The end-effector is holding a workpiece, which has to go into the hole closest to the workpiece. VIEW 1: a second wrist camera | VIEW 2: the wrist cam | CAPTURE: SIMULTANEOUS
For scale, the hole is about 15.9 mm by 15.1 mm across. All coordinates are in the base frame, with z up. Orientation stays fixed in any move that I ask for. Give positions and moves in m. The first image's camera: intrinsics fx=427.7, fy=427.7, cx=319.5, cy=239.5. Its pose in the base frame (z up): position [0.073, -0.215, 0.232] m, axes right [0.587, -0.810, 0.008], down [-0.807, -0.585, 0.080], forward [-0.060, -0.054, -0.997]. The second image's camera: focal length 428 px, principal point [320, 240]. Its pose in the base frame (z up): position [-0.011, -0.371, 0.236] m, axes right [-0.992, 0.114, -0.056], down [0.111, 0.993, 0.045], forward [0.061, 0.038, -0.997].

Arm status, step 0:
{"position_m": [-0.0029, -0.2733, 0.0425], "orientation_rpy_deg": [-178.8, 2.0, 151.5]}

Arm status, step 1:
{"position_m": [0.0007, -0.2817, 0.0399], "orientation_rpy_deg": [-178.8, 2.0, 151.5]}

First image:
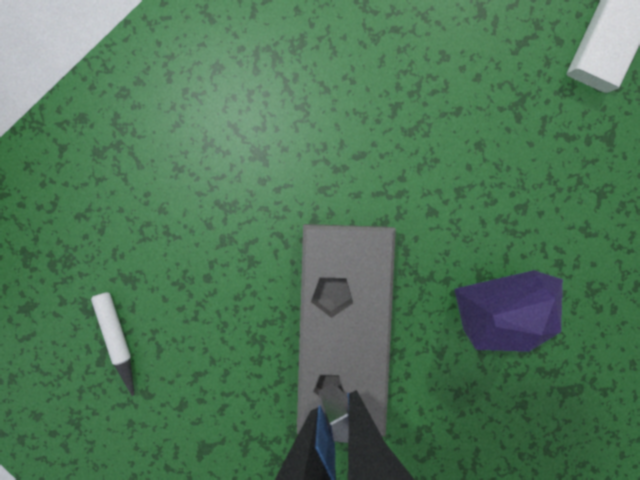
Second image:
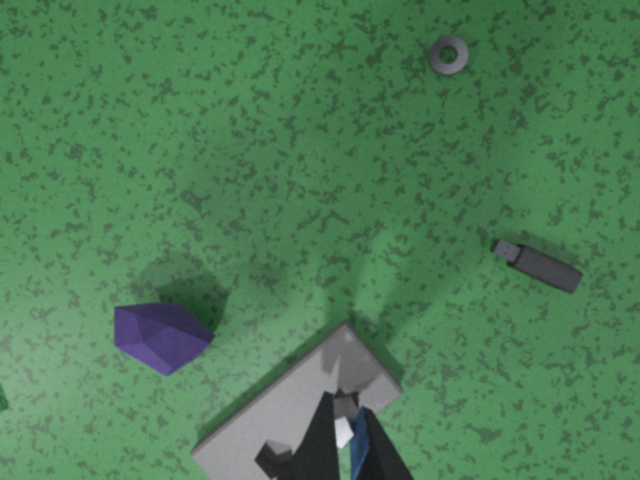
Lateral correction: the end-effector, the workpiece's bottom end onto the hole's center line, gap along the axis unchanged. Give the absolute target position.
[0.0004, -0.2812, 0.0399]
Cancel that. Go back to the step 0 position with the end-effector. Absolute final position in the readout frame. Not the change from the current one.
[-0.0029, -0.2733, 0.0425]
